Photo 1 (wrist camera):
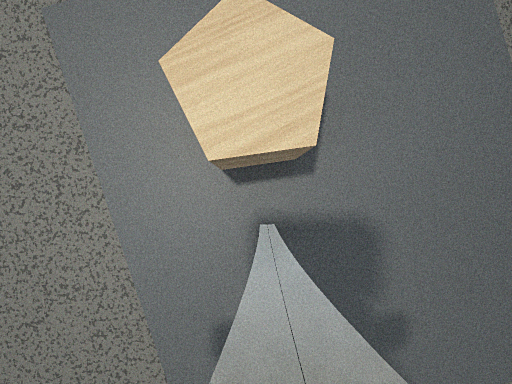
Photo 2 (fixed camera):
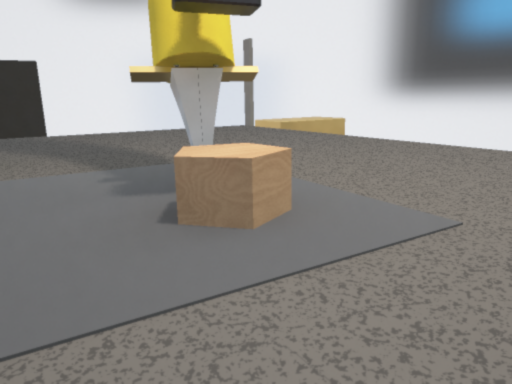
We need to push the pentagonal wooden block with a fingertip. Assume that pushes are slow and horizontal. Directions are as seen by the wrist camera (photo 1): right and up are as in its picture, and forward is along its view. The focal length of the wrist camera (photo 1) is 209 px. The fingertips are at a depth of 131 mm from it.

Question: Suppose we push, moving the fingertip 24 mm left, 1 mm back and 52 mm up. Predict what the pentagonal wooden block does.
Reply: It slides, and turns clockwise by about 15° (seen from above).

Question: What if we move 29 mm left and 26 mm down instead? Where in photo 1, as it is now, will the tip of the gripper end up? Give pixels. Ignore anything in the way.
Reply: (220, 273)
